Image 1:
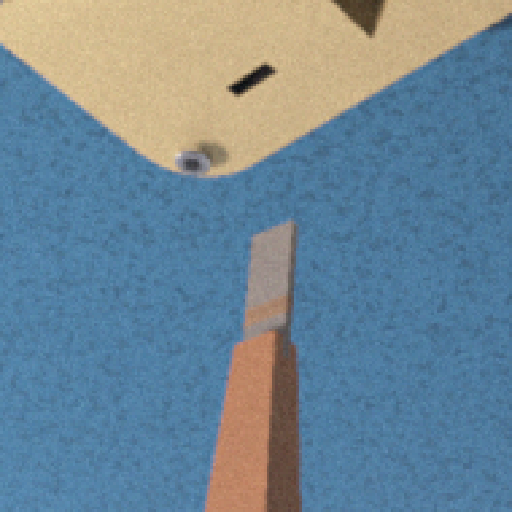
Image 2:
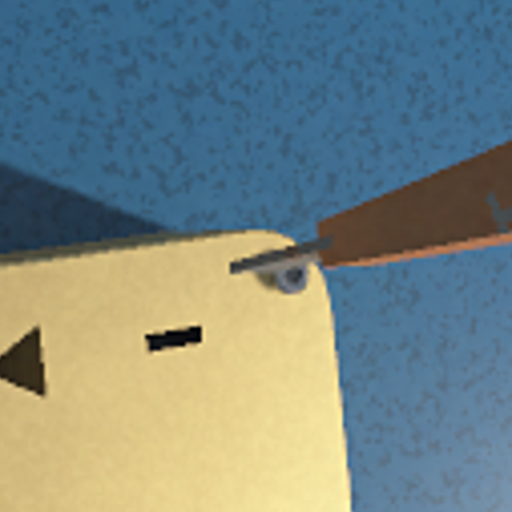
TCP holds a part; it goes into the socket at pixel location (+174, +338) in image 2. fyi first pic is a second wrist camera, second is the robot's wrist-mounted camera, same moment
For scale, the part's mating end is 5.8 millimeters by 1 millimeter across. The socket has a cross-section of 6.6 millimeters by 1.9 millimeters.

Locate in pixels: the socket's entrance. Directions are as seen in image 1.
[251, 79]

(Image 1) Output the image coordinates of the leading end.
[275, 230]

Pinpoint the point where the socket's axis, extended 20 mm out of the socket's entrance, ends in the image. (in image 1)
[221, 210]

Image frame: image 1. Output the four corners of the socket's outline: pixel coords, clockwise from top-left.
[225, 87], [266, 61], [277, 71], [237, 97]

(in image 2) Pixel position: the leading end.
[254, 267]

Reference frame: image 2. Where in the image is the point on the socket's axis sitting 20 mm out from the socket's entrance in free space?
[280, 347]

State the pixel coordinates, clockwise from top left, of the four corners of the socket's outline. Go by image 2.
[145, 334], [200, 325], [202, 342], [147, 352]

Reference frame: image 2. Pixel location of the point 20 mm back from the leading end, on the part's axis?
[379, 234]

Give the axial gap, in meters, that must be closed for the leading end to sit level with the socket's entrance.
0.017 m

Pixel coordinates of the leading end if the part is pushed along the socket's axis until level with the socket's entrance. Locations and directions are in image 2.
[164, 267]

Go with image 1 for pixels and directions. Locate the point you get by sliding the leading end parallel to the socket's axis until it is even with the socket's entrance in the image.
[298, 118]

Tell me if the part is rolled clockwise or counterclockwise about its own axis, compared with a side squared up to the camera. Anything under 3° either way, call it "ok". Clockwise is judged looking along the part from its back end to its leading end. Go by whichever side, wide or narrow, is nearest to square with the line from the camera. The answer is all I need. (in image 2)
Clockwise

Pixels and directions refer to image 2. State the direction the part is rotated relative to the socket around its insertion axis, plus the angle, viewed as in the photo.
clockwise, 6°

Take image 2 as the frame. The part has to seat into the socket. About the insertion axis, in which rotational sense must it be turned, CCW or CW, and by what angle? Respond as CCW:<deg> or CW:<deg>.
CCW:6

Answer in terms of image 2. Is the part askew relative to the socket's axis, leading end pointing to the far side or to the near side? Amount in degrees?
Far side, 1°

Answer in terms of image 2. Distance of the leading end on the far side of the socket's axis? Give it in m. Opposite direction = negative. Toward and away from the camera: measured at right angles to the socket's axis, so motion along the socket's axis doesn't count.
-0.002

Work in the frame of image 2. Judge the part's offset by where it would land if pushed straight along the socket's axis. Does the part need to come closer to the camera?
No.

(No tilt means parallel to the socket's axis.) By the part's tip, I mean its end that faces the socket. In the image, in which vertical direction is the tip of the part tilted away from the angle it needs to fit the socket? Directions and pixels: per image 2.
Down

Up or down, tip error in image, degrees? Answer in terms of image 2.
Down 7°
